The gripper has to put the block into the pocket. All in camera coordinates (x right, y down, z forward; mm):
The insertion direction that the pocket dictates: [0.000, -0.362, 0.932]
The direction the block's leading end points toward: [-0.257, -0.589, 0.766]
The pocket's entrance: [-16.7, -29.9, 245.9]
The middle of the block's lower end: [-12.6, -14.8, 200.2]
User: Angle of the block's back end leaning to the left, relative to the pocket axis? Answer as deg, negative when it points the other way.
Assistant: -15
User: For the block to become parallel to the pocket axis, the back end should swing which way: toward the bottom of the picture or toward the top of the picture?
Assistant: up
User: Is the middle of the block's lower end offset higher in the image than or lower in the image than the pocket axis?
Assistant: higher
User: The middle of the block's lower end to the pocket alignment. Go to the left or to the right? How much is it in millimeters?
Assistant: left, 4 mm
